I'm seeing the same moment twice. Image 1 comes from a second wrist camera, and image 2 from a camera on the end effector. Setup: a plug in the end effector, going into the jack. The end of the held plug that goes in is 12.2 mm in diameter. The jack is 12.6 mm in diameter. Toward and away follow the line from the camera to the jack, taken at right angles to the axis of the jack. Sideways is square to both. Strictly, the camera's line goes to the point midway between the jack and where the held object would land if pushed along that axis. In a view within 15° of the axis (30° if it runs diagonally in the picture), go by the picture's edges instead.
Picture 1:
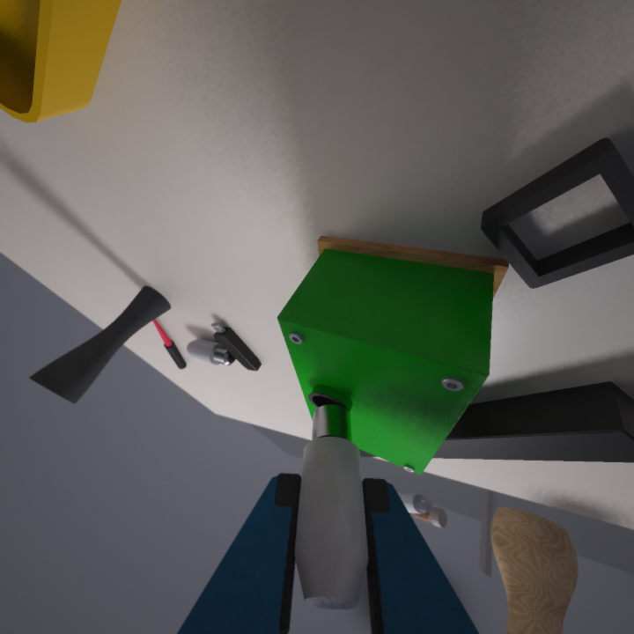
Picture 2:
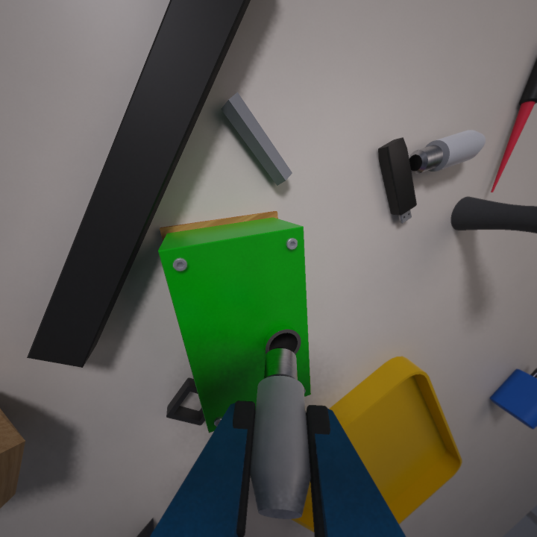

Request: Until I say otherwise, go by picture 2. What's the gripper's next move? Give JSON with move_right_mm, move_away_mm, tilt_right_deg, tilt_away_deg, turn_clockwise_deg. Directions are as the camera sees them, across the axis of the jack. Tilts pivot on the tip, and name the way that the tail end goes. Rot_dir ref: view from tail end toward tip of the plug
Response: {"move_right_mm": 2.6, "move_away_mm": -0.7, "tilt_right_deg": 26, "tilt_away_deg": -6, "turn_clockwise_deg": 0}
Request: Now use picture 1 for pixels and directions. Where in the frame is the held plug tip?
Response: (331, 411)
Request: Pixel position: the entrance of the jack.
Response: (328, 405)
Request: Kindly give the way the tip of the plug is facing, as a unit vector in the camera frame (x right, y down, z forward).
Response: [0.06, -0.56, 0.82]
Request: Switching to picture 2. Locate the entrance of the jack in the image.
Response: (283, 346)
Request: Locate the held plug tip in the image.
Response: (280, 353)
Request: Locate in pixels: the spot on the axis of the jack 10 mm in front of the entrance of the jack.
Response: (293, 362)
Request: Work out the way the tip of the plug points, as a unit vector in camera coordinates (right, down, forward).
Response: [0.06, -0.56, 0.82]
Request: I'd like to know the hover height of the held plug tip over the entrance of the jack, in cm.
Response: 0.20
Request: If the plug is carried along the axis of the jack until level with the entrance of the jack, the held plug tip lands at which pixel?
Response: (279, 350)
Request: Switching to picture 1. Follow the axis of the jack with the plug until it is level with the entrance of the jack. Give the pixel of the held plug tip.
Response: (334, 406)
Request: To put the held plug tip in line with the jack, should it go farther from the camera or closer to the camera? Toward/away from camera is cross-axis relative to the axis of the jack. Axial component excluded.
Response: farther
